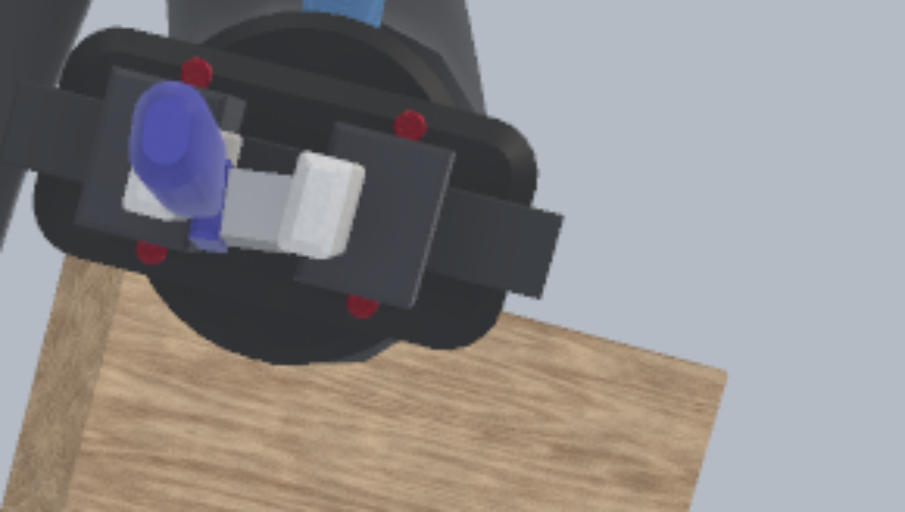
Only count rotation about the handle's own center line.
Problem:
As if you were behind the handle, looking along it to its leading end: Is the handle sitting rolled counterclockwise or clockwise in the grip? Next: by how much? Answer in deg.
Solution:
clockwise, 7°
